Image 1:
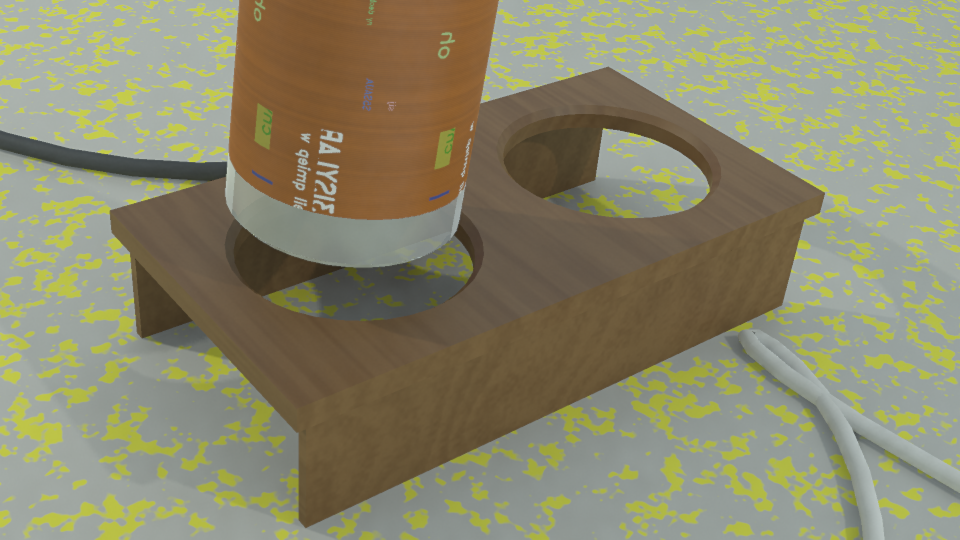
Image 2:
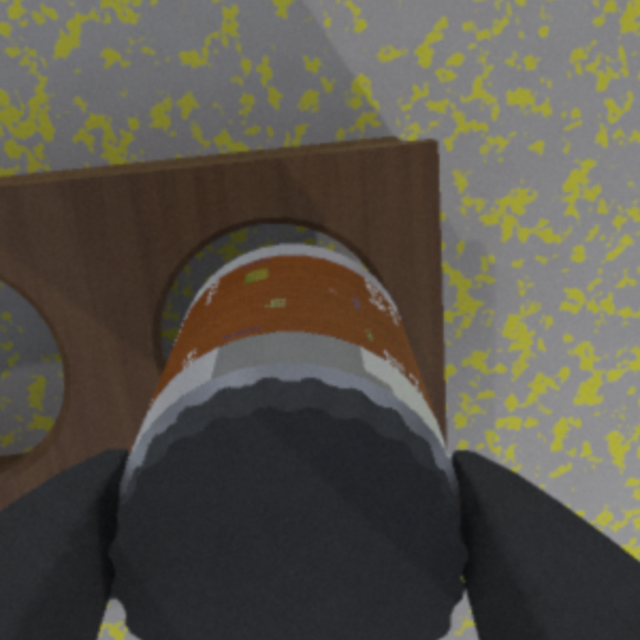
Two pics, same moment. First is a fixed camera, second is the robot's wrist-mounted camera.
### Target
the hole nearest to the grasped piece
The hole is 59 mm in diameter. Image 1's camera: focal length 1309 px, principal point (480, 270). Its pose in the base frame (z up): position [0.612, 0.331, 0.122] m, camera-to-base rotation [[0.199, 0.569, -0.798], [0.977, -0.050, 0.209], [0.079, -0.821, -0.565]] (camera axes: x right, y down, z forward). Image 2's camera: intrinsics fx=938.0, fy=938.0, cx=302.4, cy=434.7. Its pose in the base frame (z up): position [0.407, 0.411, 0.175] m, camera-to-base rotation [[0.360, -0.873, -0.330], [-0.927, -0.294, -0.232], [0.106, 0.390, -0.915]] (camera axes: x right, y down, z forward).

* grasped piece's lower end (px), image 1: (342, 209)
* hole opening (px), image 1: (355, 243)
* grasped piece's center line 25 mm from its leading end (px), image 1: (354, 115)
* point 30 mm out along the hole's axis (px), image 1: (359, 135)
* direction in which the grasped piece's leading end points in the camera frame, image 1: [-0.16, 0.84, 0.51]
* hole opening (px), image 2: (275, 340)
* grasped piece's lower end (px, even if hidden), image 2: (293, 354)
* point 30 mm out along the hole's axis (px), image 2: (286, 379)
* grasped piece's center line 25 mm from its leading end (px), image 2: (292, 389)
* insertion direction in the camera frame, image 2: [-0.11, -0.39, 0.91]
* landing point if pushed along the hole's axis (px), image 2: (289, 341)
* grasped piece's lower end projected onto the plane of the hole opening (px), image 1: (342, 245)
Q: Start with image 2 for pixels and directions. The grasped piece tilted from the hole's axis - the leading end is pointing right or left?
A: right
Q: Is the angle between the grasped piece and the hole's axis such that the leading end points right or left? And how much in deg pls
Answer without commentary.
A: 6 degrees right
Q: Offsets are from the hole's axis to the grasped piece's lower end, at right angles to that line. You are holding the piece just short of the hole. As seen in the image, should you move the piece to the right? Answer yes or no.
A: No
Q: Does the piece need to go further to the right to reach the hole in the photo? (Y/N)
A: N
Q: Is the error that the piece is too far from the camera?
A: Yes
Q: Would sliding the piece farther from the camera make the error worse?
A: Yes
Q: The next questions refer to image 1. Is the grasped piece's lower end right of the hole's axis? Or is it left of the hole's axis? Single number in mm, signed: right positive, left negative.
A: -3.3
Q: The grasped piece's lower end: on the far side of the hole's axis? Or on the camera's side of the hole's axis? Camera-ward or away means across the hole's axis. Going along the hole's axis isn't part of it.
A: camera's side
